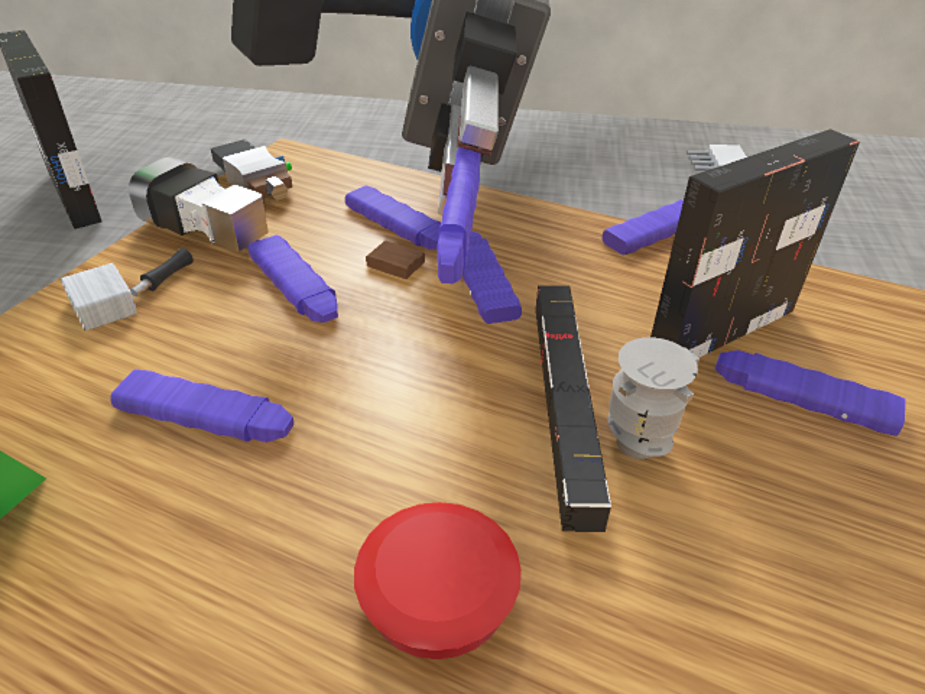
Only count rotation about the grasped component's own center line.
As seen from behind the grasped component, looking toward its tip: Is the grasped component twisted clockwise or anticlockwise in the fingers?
clockwise
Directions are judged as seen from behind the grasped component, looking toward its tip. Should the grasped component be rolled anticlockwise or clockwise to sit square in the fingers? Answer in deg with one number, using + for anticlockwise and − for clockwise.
15
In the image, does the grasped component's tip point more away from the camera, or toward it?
toward
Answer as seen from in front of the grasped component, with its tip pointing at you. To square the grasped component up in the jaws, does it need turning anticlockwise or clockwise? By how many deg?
15° clockwise
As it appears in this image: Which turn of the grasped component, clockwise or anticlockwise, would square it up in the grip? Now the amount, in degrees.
15° clockwise
